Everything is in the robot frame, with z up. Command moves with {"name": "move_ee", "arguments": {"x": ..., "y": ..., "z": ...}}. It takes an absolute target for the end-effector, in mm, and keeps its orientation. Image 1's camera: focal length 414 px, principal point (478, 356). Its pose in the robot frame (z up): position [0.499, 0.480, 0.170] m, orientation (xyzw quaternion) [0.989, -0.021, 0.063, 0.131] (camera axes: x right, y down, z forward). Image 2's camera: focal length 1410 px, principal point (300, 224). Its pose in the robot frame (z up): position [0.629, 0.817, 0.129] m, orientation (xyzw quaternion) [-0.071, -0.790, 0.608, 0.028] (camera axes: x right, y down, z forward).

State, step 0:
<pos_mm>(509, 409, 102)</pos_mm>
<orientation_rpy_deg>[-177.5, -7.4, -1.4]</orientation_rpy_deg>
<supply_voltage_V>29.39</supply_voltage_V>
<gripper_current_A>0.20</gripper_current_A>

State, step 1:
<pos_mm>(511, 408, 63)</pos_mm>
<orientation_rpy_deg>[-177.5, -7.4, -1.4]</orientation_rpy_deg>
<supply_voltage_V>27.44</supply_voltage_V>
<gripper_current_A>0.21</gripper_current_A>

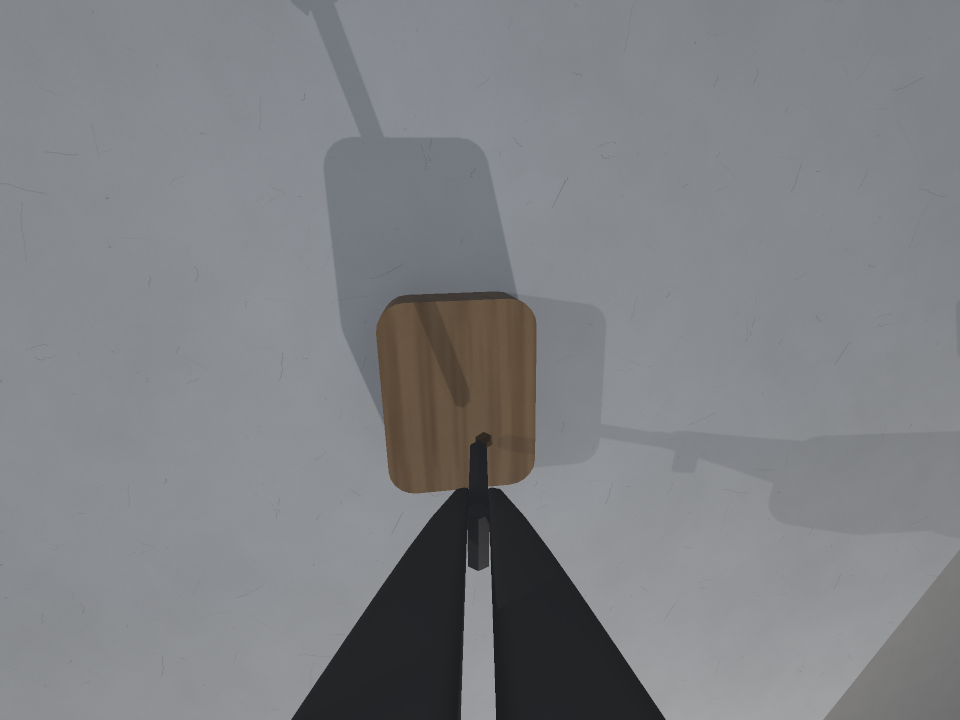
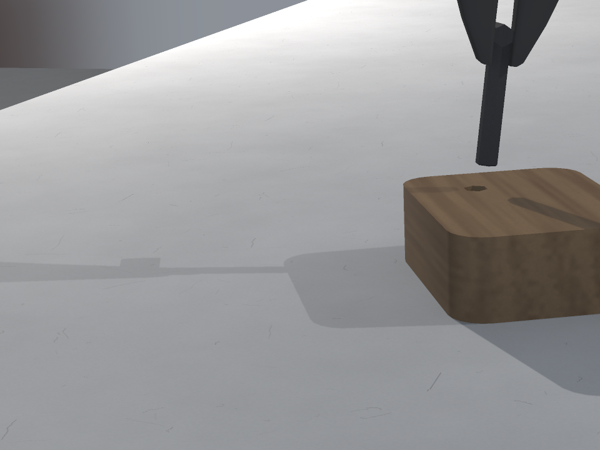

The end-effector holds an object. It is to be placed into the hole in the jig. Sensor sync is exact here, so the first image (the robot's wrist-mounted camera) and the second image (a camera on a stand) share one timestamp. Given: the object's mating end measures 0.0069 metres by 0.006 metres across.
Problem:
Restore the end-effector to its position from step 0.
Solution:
{"name": "move_ee", "arguments": {"x": 509, "y": 409, "z": 102}}
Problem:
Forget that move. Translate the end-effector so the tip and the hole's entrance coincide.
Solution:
{"name": "move_ee", "arguments": {"x": 514, "y": 407, "z": 56}}
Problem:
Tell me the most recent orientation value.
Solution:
[-177.5, -7.4, -1.4]
